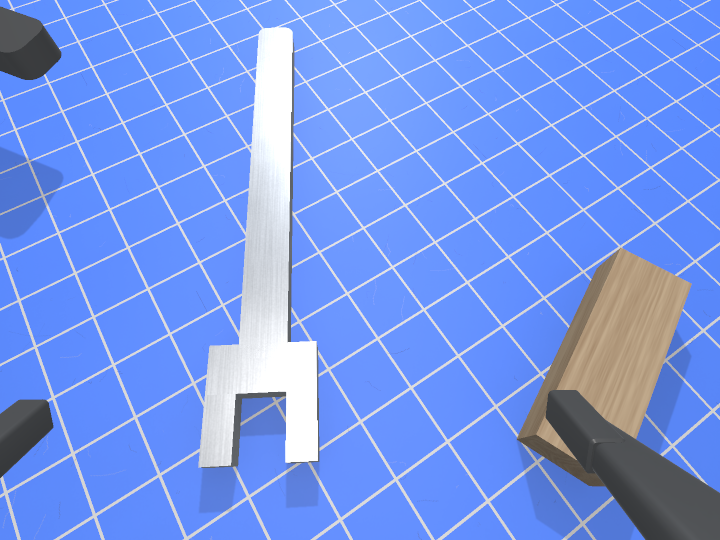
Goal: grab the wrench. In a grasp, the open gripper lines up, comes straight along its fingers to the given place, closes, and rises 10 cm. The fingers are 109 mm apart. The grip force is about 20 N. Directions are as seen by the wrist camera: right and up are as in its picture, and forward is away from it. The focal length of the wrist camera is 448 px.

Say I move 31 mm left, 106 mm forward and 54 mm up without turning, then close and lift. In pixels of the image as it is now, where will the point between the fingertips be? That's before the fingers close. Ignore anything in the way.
(265, 219)

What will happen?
It's held firmly, and lifts cleanly.
